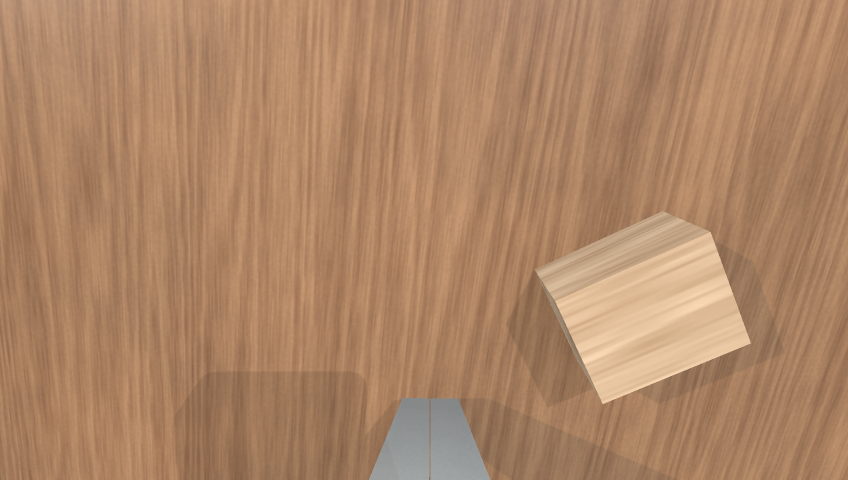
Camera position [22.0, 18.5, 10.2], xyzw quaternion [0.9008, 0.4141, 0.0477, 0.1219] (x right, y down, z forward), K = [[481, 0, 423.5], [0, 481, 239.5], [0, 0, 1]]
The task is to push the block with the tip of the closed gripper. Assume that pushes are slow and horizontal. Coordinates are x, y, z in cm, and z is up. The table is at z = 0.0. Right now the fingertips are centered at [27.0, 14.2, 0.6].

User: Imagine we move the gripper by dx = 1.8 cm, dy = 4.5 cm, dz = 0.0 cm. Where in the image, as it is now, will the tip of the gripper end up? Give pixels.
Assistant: [638, 348]

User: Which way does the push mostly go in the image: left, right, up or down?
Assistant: right

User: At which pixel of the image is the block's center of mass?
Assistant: [633, 303]

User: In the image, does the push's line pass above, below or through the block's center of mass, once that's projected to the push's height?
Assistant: Below it

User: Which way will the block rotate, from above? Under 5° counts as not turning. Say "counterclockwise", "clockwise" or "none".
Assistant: counterclockwise
